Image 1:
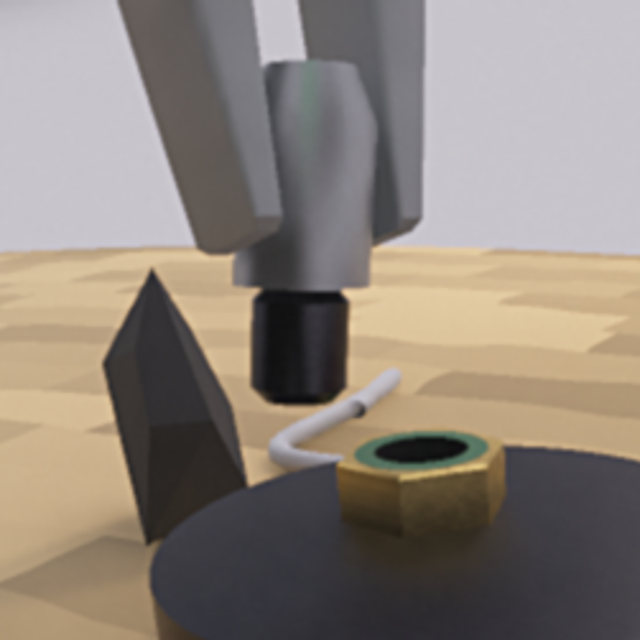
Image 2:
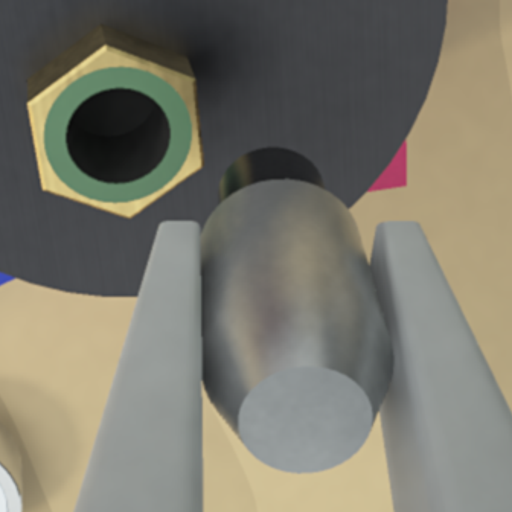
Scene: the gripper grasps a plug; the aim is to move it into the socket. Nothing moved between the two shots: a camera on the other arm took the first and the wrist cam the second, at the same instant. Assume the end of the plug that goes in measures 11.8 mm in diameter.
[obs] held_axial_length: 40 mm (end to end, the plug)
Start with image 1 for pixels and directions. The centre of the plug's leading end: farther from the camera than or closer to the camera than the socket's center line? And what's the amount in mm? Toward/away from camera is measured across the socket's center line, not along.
7.2 mm closer

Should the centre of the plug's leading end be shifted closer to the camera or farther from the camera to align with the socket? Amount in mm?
7.2 mm farther

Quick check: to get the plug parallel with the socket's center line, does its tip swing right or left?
Right

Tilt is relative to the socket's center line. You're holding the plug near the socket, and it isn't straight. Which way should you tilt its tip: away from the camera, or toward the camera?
away

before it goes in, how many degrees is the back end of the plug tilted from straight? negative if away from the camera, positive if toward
-5.0°
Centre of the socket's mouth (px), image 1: (421, 449)
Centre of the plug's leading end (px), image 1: (298, 401)
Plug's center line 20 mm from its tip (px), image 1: (302, 234)
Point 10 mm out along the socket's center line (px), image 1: (416, 374)
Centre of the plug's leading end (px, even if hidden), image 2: (270, 188)
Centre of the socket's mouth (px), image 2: (118, 136)
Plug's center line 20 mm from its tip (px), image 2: (284, 283)
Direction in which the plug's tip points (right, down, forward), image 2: [0.00, -0.44, 0.90]
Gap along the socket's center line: 9.6 mm
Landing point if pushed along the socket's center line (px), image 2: (253, 152)
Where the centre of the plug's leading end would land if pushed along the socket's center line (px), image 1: (305, 476)
